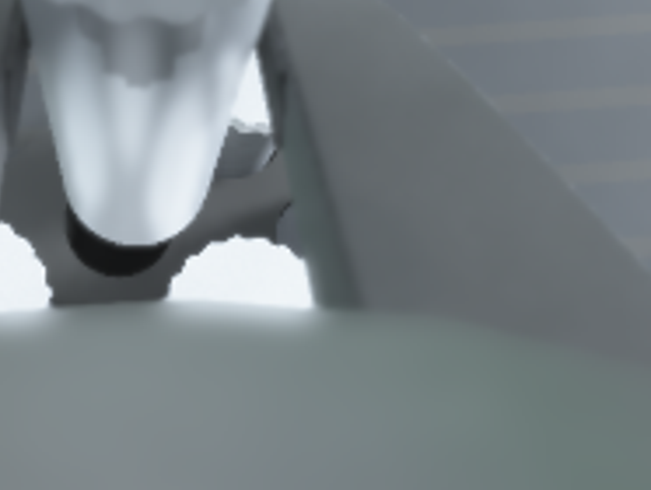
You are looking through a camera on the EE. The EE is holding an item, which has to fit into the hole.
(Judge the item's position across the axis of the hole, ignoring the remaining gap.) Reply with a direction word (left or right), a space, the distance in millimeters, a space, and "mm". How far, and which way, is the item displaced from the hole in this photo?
right 2.8 mm

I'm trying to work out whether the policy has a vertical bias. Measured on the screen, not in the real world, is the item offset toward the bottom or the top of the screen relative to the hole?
Bottom

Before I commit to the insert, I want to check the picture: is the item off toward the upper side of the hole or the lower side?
It's off toward the lower side in the picture.

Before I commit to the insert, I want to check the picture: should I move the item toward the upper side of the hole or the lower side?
Move it toward the upper side in the picture.

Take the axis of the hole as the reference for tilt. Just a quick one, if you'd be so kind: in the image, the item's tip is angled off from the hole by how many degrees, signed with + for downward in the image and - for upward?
+2°
